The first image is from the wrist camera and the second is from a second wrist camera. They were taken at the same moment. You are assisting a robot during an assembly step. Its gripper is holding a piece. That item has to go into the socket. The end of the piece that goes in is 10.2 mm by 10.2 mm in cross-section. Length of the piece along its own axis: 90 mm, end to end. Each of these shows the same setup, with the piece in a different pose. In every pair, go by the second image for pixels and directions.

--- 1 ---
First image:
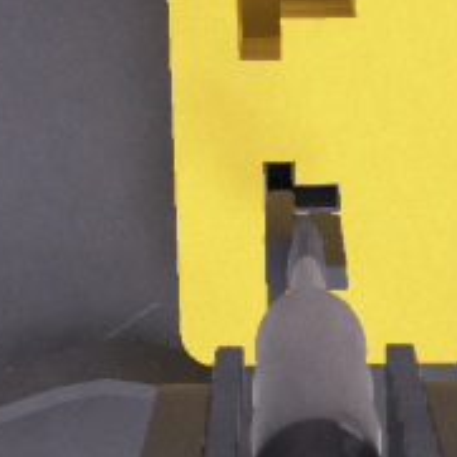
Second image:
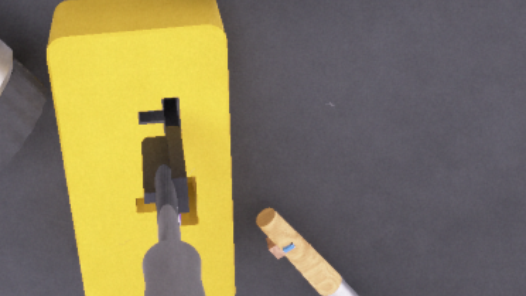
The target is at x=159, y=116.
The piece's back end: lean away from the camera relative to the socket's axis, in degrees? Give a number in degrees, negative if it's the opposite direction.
0
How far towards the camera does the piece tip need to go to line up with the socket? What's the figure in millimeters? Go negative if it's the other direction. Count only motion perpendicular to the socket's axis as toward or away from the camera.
0
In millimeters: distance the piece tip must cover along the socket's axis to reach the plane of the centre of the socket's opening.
11 mm

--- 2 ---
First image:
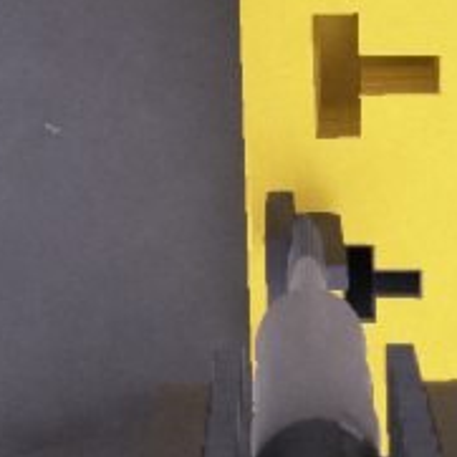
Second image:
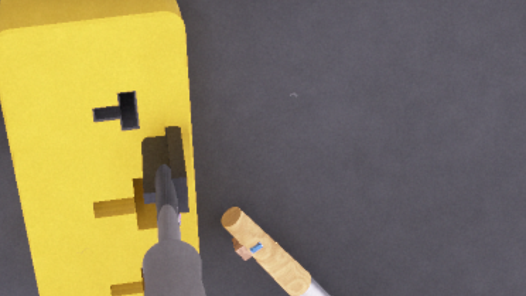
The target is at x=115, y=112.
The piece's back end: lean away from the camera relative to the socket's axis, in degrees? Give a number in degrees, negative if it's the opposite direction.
0
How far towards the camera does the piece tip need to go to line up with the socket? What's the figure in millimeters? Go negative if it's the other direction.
10
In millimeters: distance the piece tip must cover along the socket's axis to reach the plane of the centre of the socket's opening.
1 mm

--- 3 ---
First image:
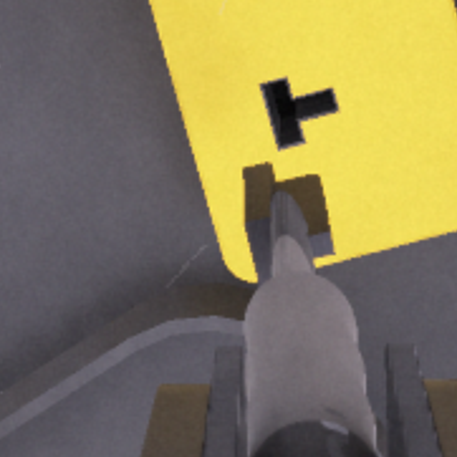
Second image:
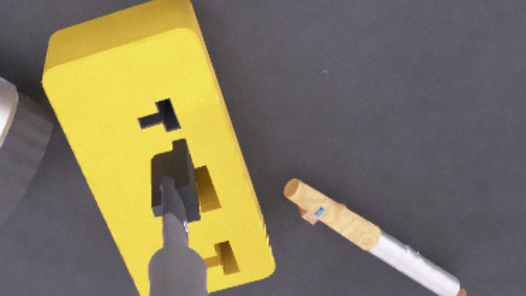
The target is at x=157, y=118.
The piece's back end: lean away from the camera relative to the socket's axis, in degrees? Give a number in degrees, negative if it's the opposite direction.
-4
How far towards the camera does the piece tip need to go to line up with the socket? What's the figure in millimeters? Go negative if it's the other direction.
-5
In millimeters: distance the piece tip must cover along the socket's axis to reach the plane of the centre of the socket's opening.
25 mm

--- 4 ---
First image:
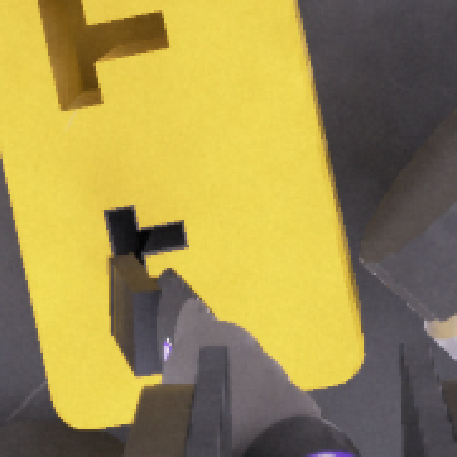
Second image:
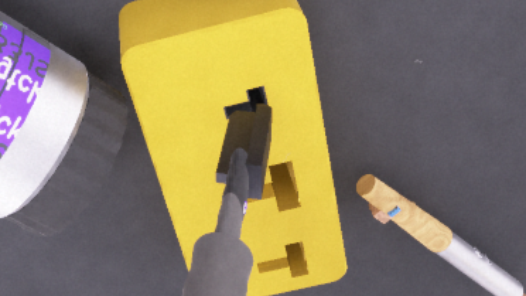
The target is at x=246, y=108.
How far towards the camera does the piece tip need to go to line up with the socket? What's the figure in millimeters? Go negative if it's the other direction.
-4
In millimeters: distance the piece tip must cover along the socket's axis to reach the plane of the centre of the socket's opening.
9 mm

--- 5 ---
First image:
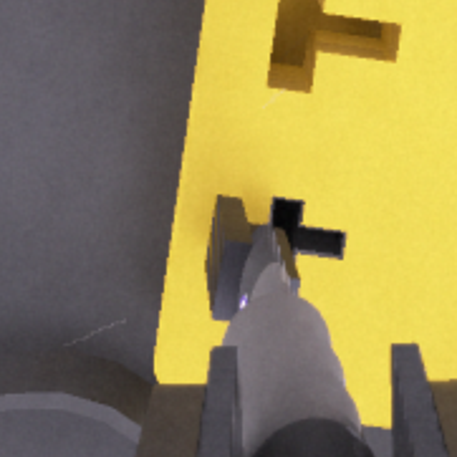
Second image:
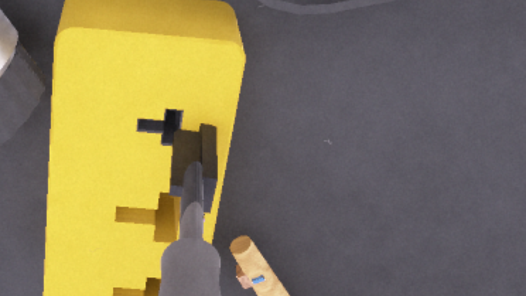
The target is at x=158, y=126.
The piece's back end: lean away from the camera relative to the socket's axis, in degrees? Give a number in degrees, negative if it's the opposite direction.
1
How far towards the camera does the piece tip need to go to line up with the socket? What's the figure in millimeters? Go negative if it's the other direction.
2
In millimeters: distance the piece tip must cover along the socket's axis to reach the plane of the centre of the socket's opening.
1 mm

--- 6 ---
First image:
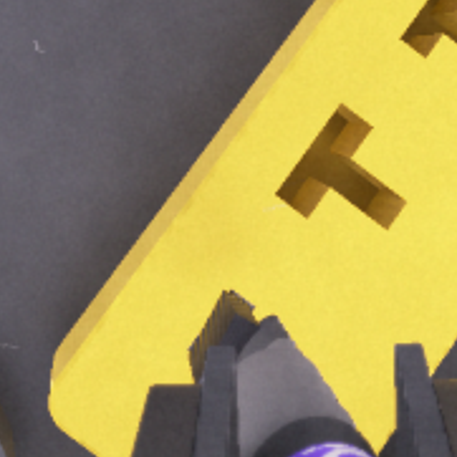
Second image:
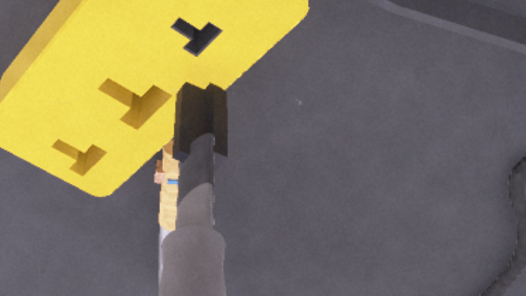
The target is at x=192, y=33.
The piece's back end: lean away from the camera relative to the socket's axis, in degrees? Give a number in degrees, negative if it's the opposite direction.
1
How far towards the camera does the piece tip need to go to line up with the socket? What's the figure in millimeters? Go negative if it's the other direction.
4
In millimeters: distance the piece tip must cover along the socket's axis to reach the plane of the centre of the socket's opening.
17 mm
